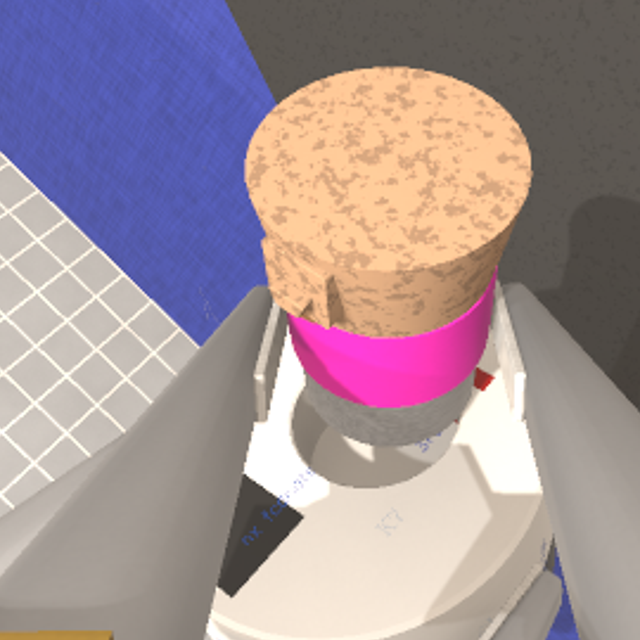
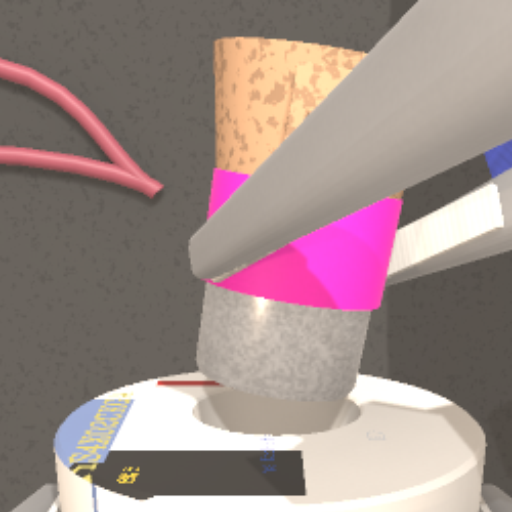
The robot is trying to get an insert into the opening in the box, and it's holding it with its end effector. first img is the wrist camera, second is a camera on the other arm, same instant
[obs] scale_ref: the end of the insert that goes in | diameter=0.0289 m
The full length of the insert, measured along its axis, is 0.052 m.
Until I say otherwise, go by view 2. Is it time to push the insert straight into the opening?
No. Swing the insert's tail end 9.5 degrees left and 2.1 degrees closer to the camera, pivoting on its tip. Shift the insert 5.3 mm closer to the camera. Then guide it straight in.
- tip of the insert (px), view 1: (389, 376)
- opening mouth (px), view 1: (375, 410)
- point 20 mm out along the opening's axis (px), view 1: (354, 337)
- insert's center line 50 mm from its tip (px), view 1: (388, 168)
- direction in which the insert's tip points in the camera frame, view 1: [0.01, 0.61, 0.79]
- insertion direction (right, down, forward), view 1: [0.16, 0.66, 0.73]
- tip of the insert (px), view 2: (274, 378)
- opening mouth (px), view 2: (276, 406)
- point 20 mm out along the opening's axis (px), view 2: (276, 291)
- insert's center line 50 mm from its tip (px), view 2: (327, 74)
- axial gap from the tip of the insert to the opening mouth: 3.7 mm
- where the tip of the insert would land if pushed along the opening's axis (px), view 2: (274, 397)
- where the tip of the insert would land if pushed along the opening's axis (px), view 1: (392, 388)
